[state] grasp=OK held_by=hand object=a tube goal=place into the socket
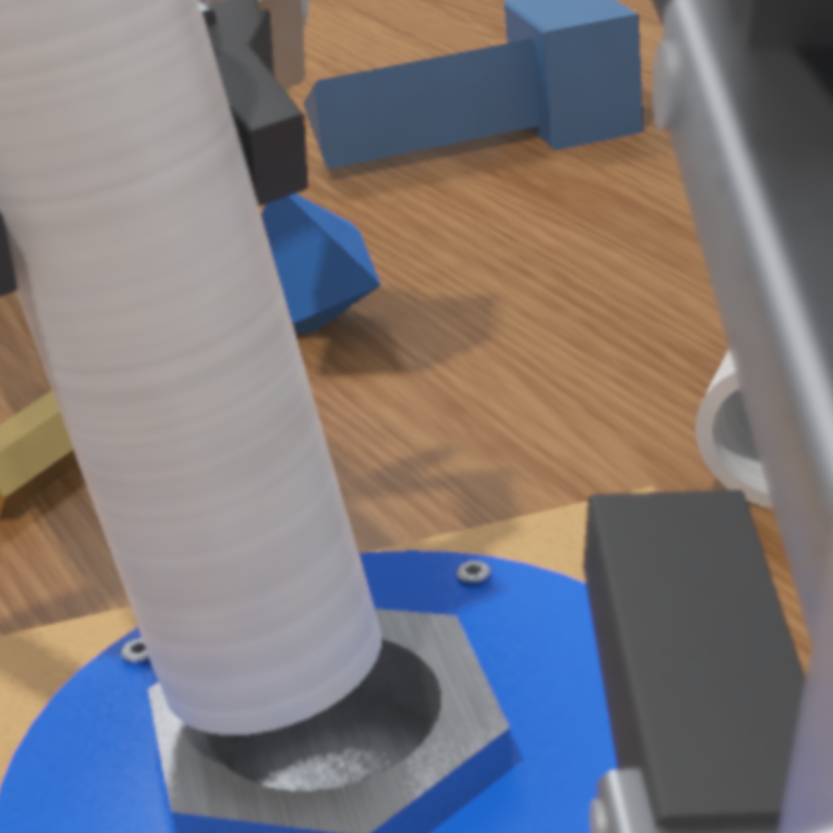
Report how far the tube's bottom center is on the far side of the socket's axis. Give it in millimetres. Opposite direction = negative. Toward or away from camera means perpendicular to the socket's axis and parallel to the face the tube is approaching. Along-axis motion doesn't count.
2.7

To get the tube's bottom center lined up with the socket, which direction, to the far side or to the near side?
Near side

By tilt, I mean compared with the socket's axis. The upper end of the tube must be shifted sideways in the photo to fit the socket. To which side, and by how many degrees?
Right, 7°

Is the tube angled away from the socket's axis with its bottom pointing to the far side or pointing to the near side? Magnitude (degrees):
3° to the near side

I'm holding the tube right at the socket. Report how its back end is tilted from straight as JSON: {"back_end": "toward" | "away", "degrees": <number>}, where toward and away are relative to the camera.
{"back_end": "away", "degrees": 3}

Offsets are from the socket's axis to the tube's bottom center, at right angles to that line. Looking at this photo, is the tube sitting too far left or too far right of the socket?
It's sitting too far left.

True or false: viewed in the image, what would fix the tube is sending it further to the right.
True

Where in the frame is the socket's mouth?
[323, 707]

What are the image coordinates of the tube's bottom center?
[272, 660]

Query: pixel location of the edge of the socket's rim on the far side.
[310, 637]

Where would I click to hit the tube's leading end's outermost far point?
[263, 600]

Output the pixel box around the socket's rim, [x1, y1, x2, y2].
[204, 634, 440, 790]

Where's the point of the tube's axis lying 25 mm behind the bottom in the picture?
[231, 533]

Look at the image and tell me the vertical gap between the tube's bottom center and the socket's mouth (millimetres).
9.4

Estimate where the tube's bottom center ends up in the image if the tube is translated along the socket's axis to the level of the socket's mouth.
[280, 705]

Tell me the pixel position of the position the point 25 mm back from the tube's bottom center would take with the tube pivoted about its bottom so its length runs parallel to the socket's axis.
[249, 533]

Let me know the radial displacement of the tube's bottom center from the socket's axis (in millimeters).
7.5
